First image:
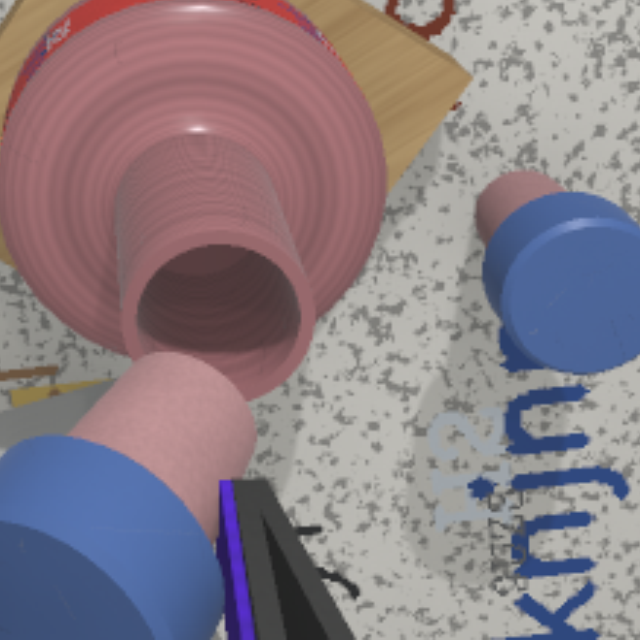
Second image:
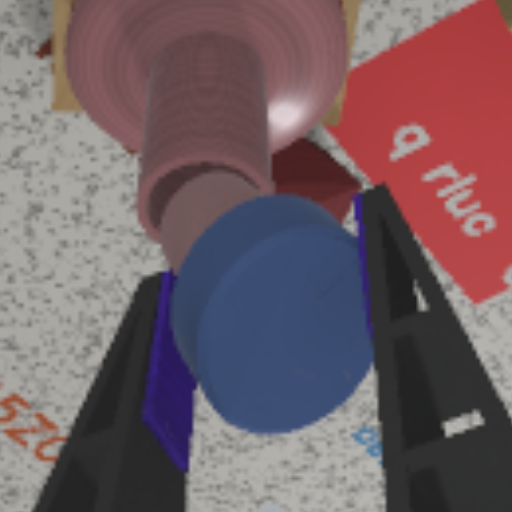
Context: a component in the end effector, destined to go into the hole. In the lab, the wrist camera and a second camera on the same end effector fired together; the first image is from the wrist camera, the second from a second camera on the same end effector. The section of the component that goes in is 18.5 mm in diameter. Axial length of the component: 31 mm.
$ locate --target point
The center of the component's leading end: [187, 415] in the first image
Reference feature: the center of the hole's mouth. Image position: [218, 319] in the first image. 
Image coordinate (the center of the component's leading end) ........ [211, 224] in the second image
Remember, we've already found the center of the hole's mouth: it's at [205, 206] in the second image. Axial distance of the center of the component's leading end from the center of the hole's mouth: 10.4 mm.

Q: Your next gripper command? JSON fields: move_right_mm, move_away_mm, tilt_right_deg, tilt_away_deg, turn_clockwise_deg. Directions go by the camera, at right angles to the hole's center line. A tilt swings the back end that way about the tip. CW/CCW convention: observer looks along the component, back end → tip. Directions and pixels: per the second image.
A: {"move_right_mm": -1.0, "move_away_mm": 7.2, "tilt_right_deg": -20, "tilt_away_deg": 22, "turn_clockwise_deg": 0}
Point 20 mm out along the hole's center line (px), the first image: [238, 416]
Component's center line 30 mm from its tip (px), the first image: [54, 619]
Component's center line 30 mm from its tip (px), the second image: [294, 327]
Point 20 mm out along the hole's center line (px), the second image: [203, 312]
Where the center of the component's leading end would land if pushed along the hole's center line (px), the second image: [211, 173]
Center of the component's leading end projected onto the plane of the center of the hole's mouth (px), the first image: [180, 365]
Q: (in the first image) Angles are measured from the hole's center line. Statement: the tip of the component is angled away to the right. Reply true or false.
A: true
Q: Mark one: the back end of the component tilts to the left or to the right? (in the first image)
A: left
